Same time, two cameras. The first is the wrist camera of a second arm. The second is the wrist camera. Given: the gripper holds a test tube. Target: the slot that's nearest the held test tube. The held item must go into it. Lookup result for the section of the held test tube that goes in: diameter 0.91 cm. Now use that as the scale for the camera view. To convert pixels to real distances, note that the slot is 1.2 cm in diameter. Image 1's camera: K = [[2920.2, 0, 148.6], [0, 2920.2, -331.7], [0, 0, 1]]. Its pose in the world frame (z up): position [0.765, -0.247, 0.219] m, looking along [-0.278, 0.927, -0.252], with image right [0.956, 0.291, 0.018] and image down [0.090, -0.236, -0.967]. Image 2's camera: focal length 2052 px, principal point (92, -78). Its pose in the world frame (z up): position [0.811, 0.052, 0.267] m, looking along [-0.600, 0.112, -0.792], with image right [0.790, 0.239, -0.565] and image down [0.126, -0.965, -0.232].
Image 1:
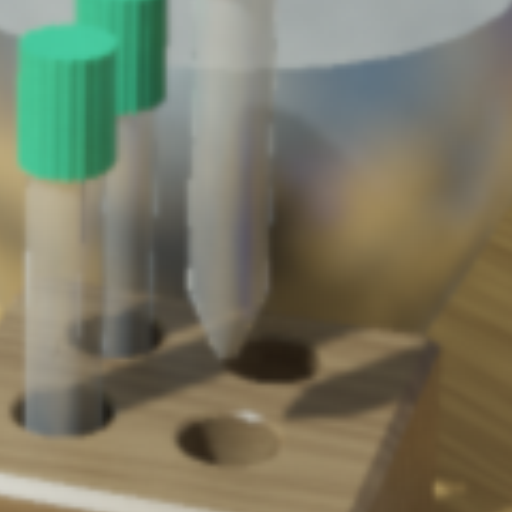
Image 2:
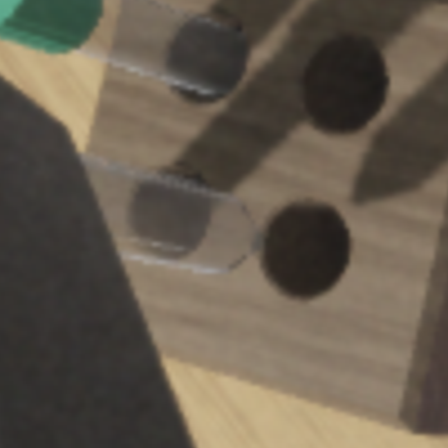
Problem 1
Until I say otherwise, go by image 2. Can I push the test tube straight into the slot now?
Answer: Yes. It's lined up and straight, so slide it straight in.
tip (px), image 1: (226, 354)
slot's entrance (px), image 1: (229, 438)
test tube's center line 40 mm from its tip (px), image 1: (235, 27)
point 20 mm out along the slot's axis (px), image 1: (233, 280)
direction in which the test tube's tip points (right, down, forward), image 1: [-0.02, 0.97, 0.25]
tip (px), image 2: (254, 241)
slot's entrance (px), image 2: (304, 246)
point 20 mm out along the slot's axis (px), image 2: (219, 228)
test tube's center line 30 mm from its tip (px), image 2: (111, 210)
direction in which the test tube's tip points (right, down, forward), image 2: [0.56, 0.23, 0.79]
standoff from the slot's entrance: 11 mm
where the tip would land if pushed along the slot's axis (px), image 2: (300, 251)
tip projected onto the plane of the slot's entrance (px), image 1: (223, 440)
